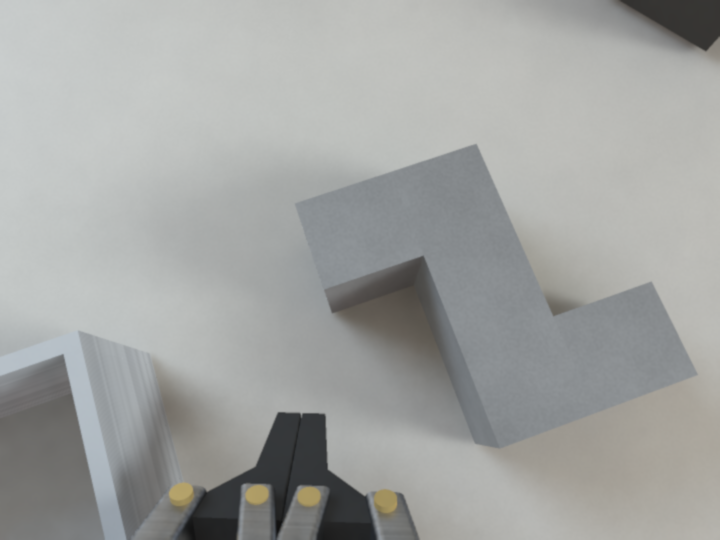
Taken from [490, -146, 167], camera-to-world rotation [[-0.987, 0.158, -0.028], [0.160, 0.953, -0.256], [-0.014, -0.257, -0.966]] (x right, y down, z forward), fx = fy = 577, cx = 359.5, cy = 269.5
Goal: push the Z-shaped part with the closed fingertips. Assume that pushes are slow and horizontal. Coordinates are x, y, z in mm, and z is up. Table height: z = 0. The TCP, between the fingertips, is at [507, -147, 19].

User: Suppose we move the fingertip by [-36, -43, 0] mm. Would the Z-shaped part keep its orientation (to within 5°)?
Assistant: No.
